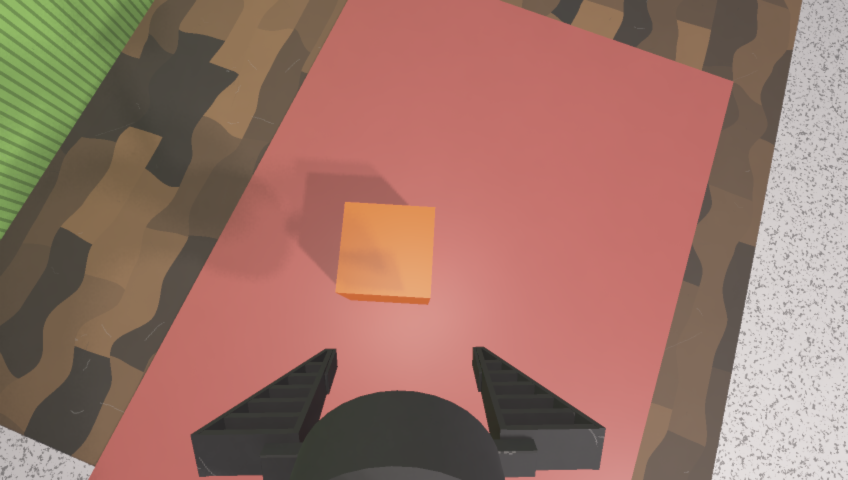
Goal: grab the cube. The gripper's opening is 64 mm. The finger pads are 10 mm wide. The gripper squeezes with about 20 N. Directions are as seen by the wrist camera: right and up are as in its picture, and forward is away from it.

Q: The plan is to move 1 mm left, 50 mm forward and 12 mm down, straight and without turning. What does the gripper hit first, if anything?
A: Nothing

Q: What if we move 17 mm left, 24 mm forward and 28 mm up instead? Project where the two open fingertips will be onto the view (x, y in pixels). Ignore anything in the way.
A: [314, 292] and [434, 291]

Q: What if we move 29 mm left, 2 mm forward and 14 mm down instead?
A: [278, 385] and [412, 383]

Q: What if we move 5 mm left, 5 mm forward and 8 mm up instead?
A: [330, 338] and [461, 336]

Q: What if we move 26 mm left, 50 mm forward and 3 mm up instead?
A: [311, 327] and [418, 326]
